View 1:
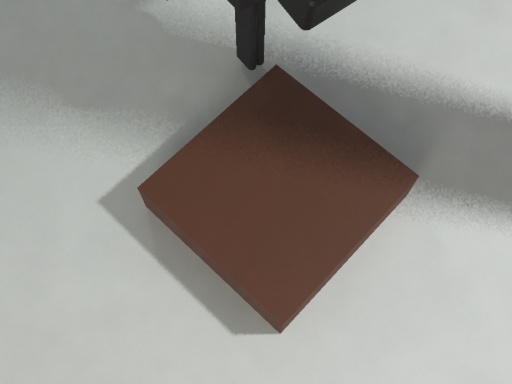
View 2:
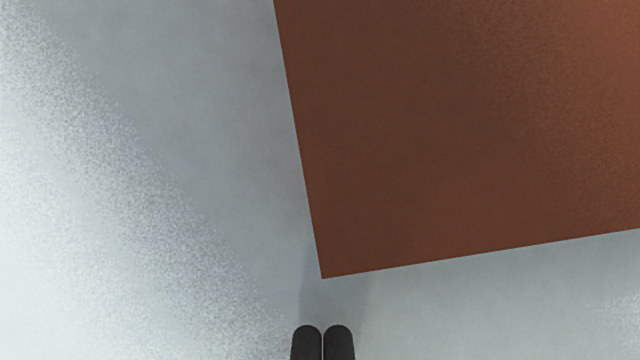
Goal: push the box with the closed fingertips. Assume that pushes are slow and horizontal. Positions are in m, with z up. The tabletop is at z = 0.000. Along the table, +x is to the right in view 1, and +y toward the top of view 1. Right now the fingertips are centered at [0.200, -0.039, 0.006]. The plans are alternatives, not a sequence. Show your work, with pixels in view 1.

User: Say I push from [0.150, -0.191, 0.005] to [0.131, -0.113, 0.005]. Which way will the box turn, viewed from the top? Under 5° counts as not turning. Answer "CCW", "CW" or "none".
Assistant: Center of mass: [278, 191]
Path: [167, 264] to [147, 151]
Looking along the push, its line passes 0.077 m left of the center of mass.
Pushing on the left turns it clockwise.
Answer: CW

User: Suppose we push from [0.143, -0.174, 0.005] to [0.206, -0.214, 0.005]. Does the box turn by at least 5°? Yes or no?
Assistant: Center of mass: [278, 191]
Path: [158, 237] to [259, 300]
Looking along the push, its line passes 0.063 m right of the center of mass.
Pushing on the right turns it counterclockwise.
Answer: Yes

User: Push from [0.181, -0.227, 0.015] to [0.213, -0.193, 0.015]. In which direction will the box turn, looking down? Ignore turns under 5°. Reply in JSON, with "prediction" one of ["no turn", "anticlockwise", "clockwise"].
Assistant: Center of mass: [278, 191]
Path: [216, 319] to [271, 263]
Looking along the push, its line passes 0.028 m right of the center of mass.
Pushing on the right turns it counterclockwise.
Answer: {"prediction": "anticlockwise"}

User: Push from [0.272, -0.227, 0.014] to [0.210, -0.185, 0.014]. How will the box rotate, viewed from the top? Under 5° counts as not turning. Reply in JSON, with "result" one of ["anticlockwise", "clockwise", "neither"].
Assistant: Center of mass: [278, 191]
Path: [373, 319] to [266, 249]
Looking along the push, its line passes 0.035 m left of the center of mass.
Pushing on the left turns it clockwise.
Answer: {"result": "clockwise"}

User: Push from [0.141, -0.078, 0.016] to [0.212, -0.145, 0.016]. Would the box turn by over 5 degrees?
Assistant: Center of mass: [278, 191]
Path: [163, 97] to [269, 188]
Looking along the push, its line passes 0.002 m right of the center of mass.
That leaves almost no lever to turn it.
Answer: No.
